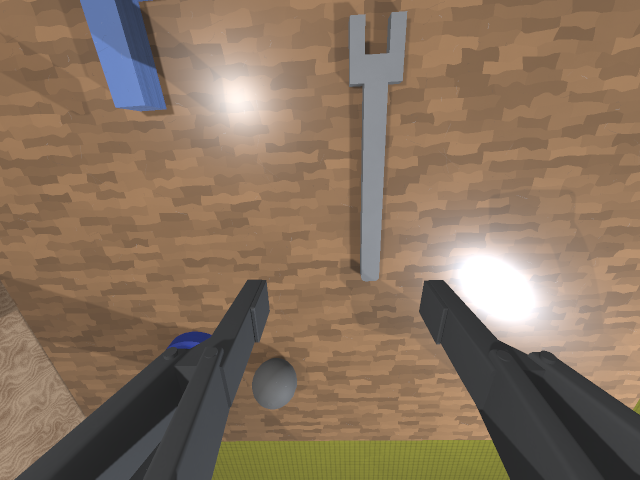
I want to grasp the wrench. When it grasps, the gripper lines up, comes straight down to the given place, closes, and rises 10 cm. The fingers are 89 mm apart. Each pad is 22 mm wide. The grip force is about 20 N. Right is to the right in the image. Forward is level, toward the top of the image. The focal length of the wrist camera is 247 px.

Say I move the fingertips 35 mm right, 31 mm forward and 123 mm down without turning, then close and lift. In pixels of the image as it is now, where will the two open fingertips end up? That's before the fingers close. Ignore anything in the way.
(327, 197) and (417, 197)

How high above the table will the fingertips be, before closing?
6 mm

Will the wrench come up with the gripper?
Yes.
